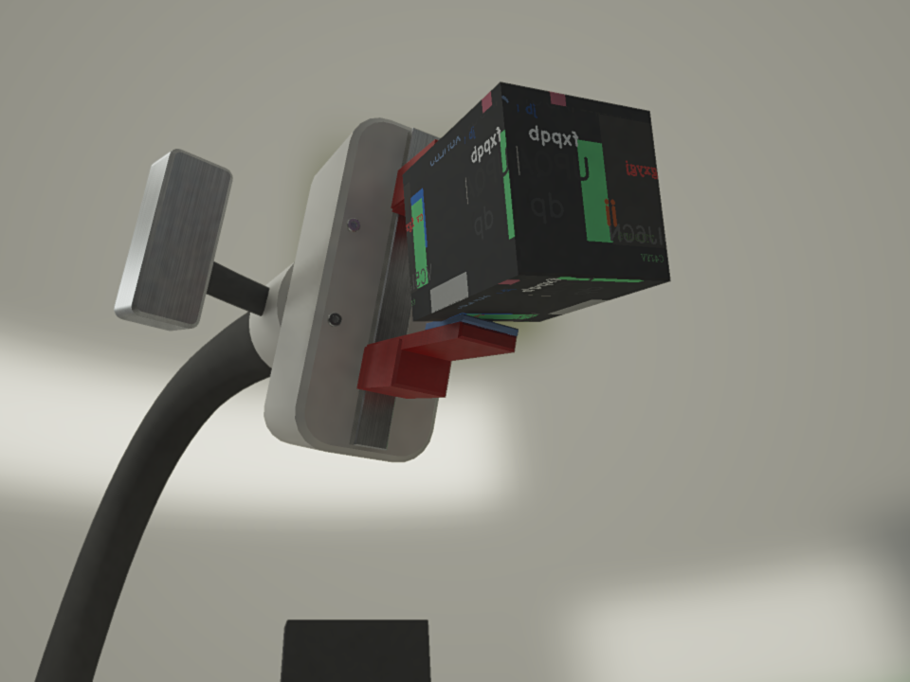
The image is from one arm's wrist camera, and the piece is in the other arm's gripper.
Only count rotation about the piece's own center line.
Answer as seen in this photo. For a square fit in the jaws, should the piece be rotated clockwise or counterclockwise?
Clockwise
